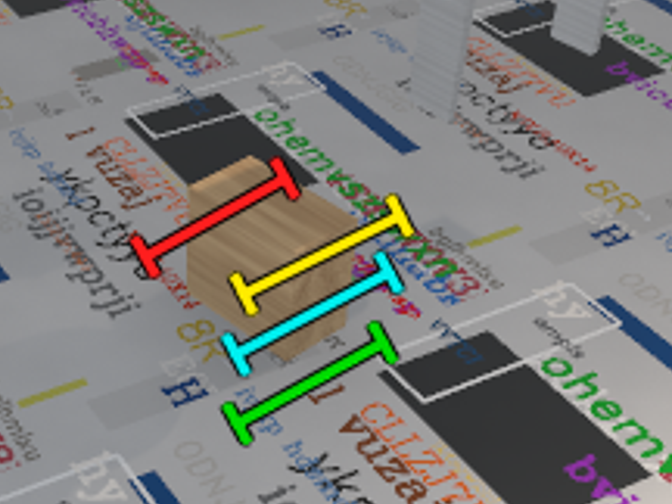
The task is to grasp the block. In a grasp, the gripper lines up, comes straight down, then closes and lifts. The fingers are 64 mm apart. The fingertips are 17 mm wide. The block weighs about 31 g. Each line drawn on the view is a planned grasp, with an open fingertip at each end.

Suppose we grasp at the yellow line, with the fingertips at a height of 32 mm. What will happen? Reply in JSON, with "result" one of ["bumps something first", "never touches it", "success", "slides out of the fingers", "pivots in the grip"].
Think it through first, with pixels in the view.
Open fingertips: (243, 294) and (399, 215)
Way in: clear.
The fingers overlap it by 9 mm from their tips.
Width at the pads: 27 mm
Once gripped, the pads press on it head-on.
Weight: about 31 g
Center of mass: (268, 257), 19 mm horizontally from the middle of where it's gripped
The pads can hold that.
Answer: {"result": "success"}
